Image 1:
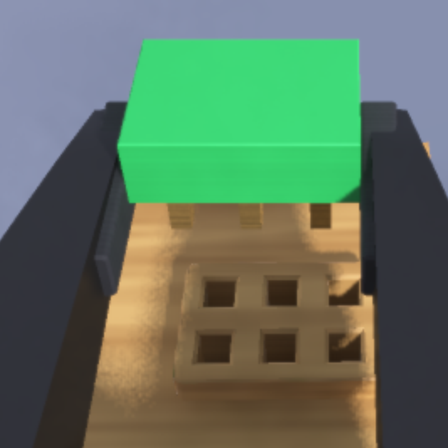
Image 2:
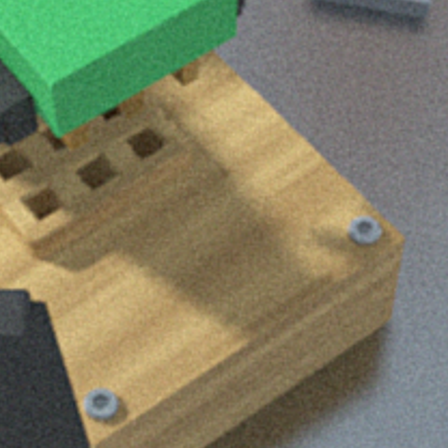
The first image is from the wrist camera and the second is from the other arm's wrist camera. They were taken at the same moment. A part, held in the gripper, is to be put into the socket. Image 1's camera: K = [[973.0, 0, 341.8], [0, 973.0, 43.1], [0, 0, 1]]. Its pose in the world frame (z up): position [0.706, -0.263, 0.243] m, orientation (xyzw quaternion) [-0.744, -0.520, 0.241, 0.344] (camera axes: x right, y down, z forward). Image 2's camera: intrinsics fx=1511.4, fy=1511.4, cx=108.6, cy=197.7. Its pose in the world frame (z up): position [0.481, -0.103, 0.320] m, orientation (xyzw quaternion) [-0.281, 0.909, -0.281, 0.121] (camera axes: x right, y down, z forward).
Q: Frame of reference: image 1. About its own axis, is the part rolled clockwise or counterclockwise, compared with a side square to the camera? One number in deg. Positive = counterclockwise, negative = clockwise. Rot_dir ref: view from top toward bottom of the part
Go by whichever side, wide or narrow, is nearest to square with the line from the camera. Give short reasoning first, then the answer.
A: Across its bottom, its midline runs from (177, 194) to (331, 194)
Square to the camera, that would run from (176, 202) to (331, 186)
So it's rolled about 8° clockwise
So: -8
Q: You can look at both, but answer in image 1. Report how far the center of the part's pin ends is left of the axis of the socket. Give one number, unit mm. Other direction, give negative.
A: 3.0
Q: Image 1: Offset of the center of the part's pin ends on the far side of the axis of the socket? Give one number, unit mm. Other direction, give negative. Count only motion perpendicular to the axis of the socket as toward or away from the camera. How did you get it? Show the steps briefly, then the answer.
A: Image 1: bottom at (254, 194), socket at (280, 317)
Image 2: bottom at (112, 87), socket at (77, 151)
Let g be the gap along the axis, d the offset away from image 1's camera, and s the offset to the right in image 1
s ≈ -3.0 mm
In image 1 it looks 21.6 mm out along the axis: 0.56 g + 0.83 d + 0.01 s = 21.6
In image 2 it looks 10.7 mm out along the axis: 0.61 g - 0.65 d - 0.45 s = 10.7
Solving: g = 25.1 mm, d = 9.1 mm
So: 9.1
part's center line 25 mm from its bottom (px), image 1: (245, 92)
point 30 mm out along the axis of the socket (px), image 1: (273, 214)
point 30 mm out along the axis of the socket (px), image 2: (64, 50)
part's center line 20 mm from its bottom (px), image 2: (104, 11)
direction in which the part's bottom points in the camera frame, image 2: [0.06, 0.58, 0.81]
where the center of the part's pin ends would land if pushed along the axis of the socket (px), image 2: (119, 169)
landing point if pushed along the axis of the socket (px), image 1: (261, 279)
